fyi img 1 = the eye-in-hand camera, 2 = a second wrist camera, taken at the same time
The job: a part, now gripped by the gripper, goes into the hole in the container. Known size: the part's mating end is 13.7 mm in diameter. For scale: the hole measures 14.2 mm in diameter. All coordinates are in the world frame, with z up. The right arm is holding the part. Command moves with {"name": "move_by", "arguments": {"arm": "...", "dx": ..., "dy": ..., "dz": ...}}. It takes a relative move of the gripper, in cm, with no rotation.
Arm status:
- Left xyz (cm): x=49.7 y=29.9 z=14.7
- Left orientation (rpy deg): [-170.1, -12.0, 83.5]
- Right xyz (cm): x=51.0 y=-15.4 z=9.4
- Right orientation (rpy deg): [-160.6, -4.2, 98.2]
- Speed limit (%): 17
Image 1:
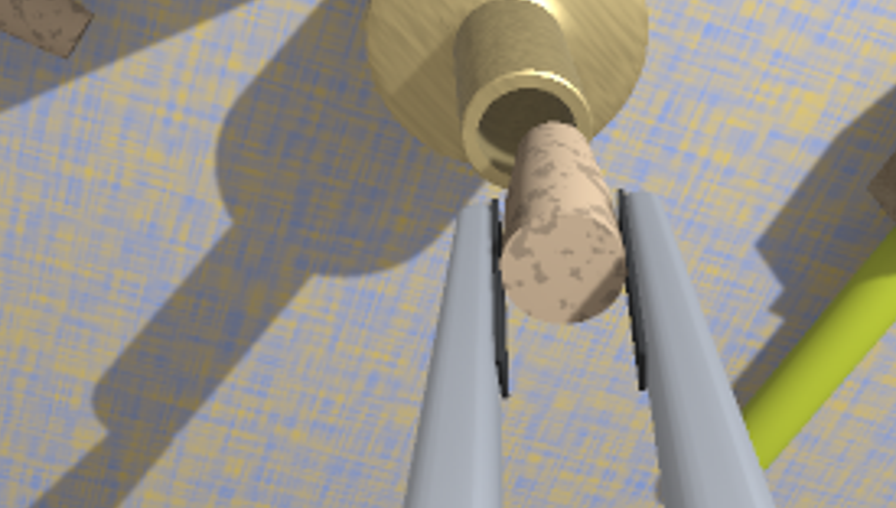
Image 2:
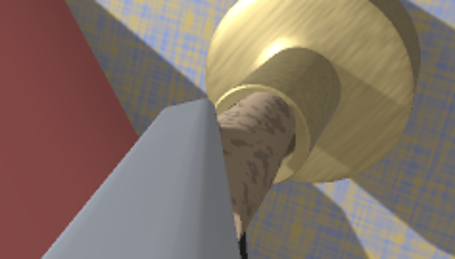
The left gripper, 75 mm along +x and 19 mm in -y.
{"name": "move_by", "arguments": {"arm": "left", "dx": 7.5, "dy": -1.9, "dz": 0.0}}
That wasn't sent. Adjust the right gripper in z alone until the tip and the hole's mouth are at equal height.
{"name": "move_by", "arguments": {"arm": "right", "dx": 0.0, "dy": 0.0, "dz": -0.2}}
